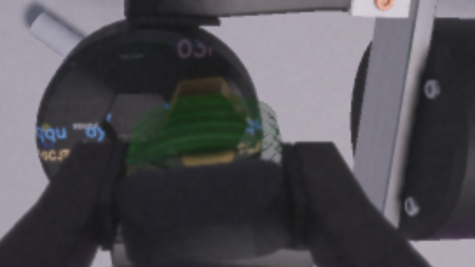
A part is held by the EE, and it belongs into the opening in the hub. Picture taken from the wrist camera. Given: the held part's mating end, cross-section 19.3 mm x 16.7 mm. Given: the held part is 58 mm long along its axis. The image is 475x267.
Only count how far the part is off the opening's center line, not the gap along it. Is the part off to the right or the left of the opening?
It's off to the right.

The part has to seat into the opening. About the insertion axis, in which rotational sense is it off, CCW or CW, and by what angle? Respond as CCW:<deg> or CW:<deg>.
CCW:5

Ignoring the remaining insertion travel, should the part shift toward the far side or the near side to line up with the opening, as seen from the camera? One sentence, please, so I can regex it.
It should shift toward the far side.

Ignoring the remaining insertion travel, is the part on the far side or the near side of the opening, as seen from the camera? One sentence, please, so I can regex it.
It is on the near side.
